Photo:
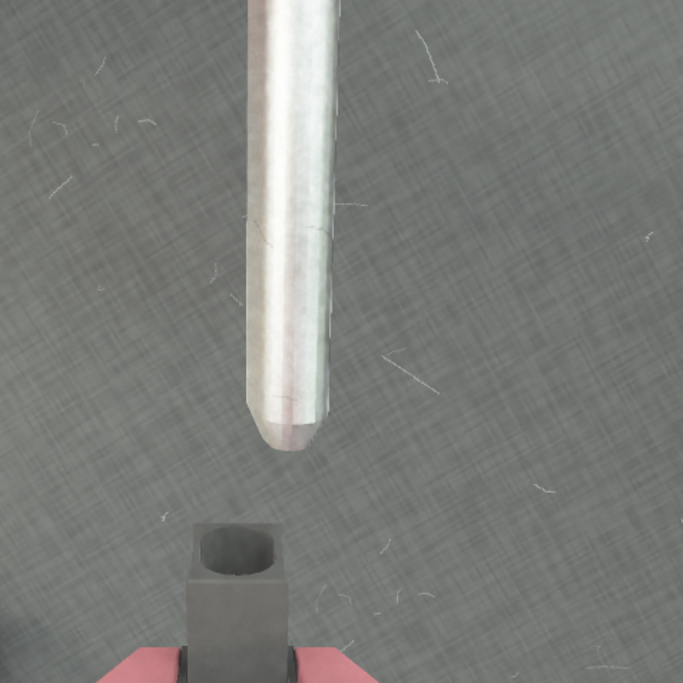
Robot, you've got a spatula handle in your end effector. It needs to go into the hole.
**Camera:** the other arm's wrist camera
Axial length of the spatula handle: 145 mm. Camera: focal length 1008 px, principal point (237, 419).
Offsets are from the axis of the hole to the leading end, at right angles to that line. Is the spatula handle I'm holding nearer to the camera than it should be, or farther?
It's nearer than it should be.
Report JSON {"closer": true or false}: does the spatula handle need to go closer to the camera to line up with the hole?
{"closer": false}
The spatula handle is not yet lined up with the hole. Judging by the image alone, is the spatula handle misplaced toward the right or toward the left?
Toward the right
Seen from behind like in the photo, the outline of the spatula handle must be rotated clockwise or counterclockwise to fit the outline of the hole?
clockwise
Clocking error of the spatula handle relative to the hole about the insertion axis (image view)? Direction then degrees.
CCW 15.6 deg
